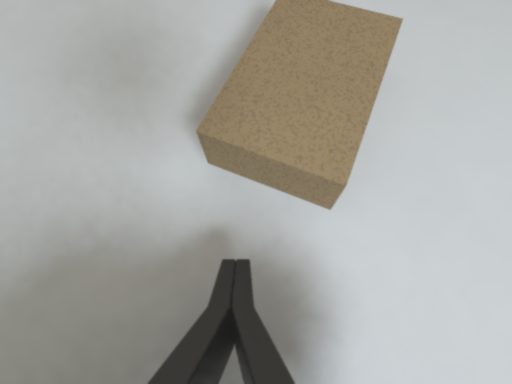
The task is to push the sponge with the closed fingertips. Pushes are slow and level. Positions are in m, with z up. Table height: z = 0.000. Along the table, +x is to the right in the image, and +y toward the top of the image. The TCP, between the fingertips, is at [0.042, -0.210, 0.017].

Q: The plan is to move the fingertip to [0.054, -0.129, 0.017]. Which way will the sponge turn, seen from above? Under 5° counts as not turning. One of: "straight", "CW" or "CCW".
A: CW

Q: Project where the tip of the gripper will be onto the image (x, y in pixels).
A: [265, 108]

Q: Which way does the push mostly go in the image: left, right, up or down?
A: up

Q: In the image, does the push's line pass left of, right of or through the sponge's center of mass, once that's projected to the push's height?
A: Left of it

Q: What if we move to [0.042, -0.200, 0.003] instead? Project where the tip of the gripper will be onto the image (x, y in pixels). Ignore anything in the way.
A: [240, 258]
